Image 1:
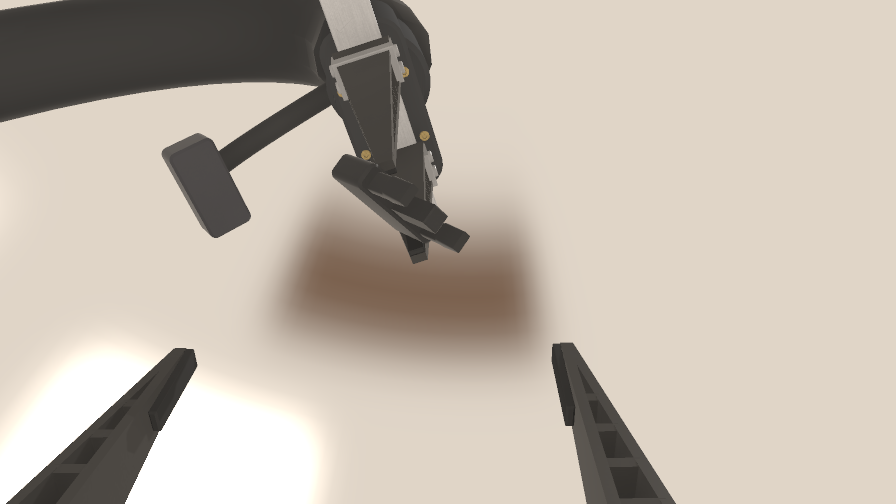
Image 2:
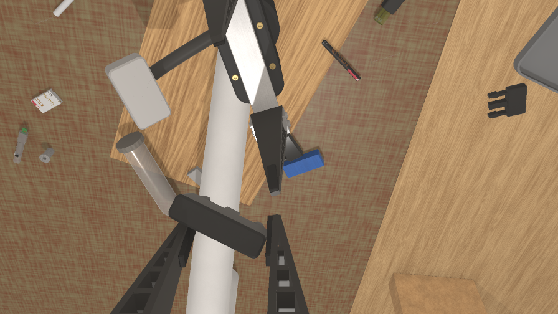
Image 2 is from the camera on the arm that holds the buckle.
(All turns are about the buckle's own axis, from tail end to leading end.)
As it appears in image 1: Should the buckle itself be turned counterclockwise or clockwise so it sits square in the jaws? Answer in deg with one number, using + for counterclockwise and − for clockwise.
-27
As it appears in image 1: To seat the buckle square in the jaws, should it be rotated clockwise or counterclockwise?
clockwise
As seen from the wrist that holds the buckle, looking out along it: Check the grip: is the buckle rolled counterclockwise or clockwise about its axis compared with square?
clockwise
